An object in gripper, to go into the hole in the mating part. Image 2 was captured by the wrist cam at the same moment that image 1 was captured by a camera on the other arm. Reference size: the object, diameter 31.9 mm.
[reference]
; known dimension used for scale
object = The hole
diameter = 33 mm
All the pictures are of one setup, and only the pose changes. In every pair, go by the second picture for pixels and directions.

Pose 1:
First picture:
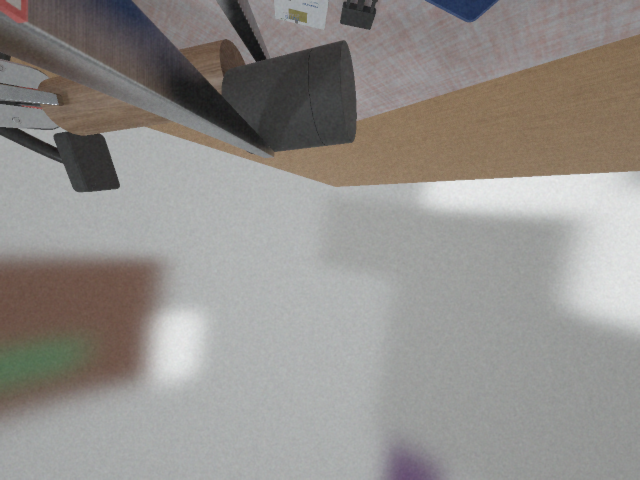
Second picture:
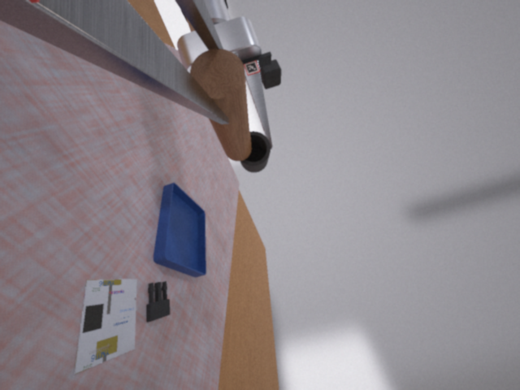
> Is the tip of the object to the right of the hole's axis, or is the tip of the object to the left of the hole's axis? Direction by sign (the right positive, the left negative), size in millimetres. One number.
-17.9
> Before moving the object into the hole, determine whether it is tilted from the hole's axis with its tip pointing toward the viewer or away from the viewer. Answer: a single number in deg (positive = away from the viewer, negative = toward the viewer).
-6
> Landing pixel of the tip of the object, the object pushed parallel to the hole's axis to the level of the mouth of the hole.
(238, 148)

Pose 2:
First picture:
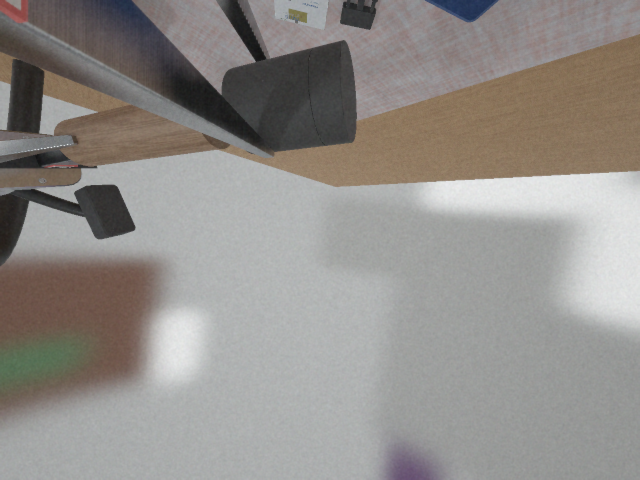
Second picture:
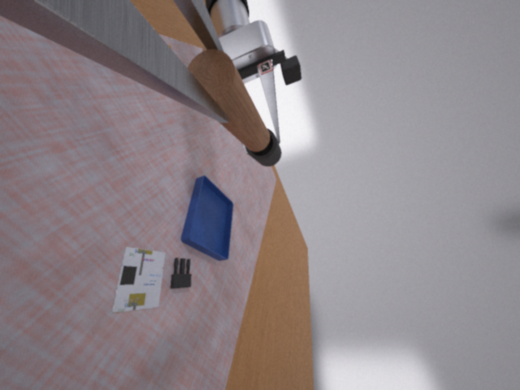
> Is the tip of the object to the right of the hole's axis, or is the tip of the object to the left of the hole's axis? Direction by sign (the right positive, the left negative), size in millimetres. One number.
0.0
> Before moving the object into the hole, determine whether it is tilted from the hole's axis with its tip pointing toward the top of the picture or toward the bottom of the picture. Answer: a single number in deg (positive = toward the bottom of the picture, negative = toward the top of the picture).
0
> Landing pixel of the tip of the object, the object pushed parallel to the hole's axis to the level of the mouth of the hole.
(260, 143)
